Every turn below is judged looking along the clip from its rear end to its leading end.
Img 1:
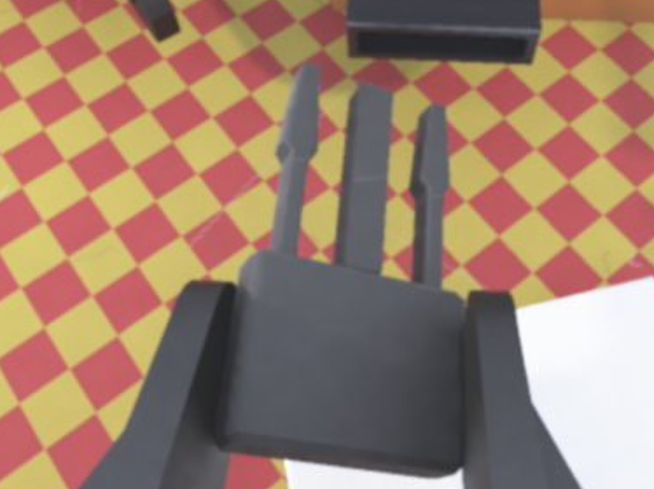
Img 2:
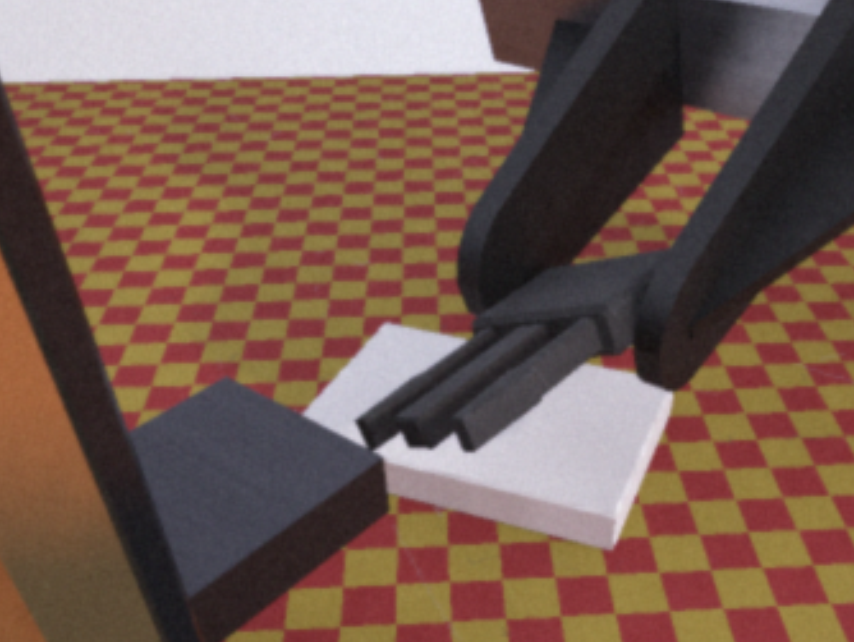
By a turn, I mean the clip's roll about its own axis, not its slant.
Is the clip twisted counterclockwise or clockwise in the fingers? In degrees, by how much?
25° clockwise
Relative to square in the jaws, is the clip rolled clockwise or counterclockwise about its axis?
Clockwise
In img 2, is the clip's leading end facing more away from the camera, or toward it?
Toward
